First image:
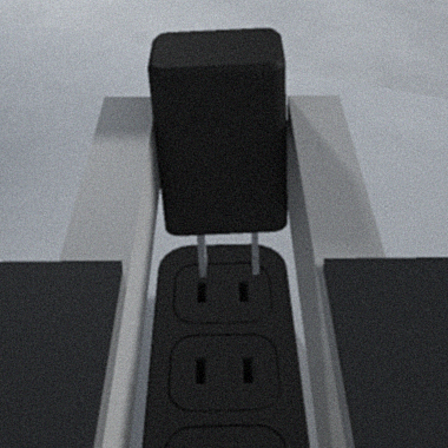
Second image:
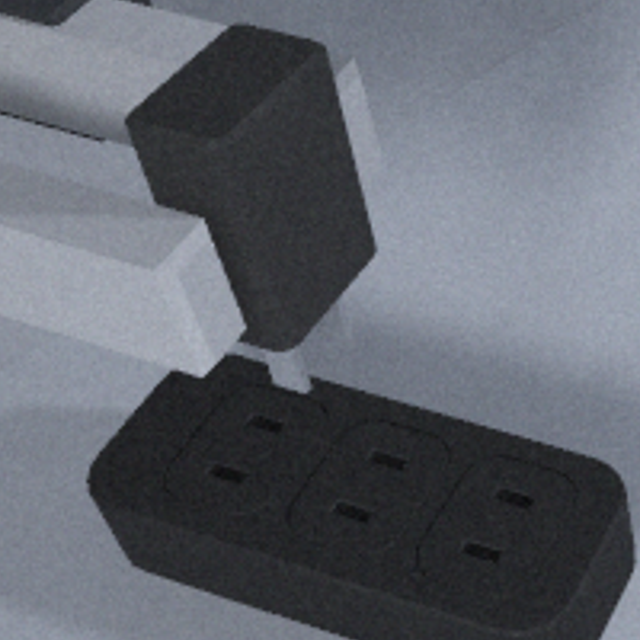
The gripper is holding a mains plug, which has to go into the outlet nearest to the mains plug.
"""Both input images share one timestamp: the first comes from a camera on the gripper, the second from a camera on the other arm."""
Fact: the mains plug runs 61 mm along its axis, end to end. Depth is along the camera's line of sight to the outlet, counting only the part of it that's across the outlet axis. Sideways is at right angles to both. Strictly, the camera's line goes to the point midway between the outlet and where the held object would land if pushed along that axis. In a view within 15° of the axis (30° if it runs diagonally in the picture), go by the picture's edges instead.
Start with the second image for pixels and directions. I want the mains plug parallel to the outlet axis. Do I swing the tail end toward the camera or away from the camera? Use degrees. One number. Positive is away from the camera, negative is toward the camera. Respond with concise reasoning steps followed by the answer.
Lower end at (315, 361)
50 mm back along its center line: (245, 135)
If it were straight, that would be at (235, 144)
The difference has a component of 6.5 px away from the camera
At about 4.18 px/mm, that's 6.5 / 4.18 = 1.6 mm
Its tail end leans asin(1.6 / 50) = 2° that way, so its lower end points toward the camera
Answer: -2

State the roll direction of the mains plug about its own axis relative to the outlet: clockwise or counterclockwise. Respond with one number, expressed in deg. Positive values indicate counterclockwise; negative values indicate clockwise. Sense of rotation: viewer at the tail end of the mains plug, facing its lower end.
-1

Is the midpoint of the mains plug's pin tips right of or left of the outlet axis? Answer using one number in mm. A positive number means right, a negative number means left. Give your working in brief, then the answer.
Lower end at (315, 361), outlet at (369, 484)
Gap along the axis ≈ 37.7 mm
Pushed straight in, it lands at (362, 490)
Its miss has a component of 8.8 px left
Scale that way ≈ 5.56 px/mm
Offset = 8.8 / 5.56 = 1.6 mm
Answer: -1.6

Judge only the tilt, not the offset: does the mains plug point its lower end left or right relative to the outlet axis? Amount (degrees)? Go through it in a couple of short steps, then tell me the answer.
Lower end at (315, 361)
50 mm back along its center line: (245, 135)
If it were straight, that would be at (235, 144)
The difference has a component of 11.7 px right
At about 7.1 px/mm, that's 11.7 / 7.1 = 1.6 mm
Its tail end leans asin(1.6 / 50) = 2° that way, so its lower end points left
Answer: Left, 2°
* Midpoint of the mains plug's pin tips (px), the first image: (229, 266)
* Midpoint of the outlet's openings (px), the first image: (223, 370)
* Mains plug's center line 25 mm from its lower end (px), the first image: (224, 184)
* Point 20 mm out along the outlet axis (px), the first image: (223, 317)
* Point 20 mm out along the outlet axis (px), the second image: (346, 419)
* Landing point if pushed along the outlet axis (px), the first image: (229, 372)

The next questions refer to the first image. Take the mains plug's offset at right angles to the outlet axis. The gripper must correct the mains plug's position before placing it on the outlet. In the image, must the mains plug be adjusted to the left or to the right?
To the left
